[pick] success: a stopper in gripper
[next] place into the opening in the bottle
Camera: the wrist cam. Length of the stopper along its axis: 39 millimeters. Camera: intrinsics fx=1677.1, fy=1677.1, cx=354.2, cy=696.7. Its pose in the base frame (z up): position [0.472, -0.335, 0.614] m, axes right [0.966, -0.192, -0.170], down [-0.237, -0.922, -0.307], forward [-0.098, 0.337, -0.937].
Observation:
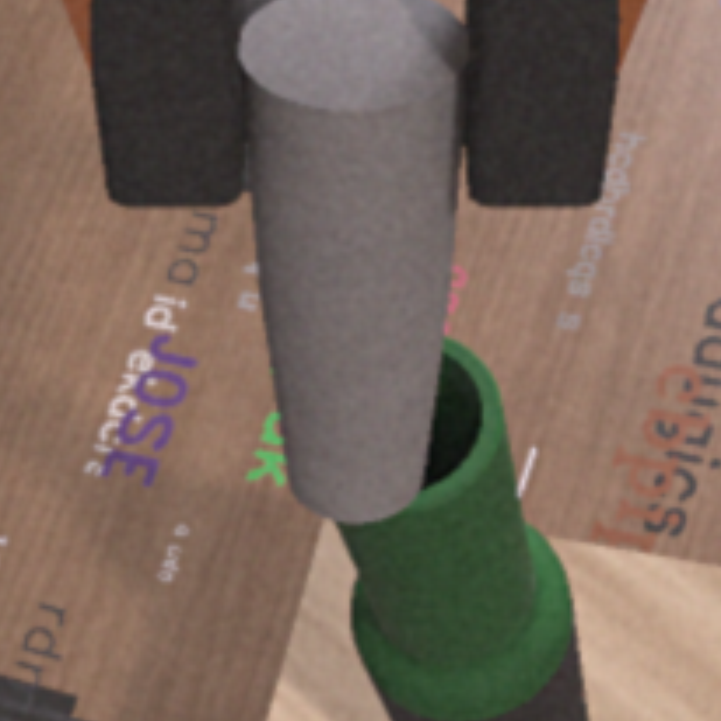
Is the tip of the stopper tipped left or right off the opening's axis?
left
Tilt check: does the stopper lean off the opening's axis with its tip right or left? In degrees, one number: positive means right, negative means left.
-15
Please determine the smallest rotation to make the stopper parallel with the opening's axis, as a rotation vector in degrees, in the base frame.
[18, -13, 0]
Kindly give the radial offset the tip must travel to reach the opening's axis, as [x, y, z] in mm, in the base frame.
[4.5, 6.6, 0.0]
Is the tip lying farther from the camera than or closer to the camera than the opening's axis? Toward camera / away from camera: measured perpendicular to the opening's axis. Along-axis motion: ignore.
closer
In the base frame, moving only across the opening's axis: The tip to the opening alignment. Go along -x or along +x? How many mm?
+x, 4.5 mm
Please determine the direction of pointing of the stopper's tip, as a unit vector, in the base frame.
[-0.22, -0.30, -0.93]
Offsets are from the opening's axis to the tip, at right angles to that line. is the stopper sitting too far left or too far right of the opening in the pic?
too far left
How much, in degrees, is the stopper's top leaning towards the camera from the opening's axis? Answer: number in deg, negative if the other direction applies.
-16
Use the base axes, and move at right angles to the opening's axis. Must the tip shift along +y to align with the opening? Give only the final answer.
yes
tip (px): x=354, y=473
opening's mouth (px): x=400, y=418
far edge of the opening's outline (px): x=375, y=349
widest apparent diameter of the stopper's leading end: 135 px
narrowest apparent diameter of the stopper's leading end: 95 px
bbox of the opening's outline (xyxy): [318, 344, 482, 494]
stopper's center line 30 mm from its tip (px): x=354, y=160
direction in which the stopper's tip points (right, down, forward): [0.00, 0.61, 0.79]
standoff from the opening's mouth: 4.9 mm
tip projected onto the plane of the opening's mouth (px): x=364, y=498
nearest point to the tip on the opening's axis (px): x=391, y=391
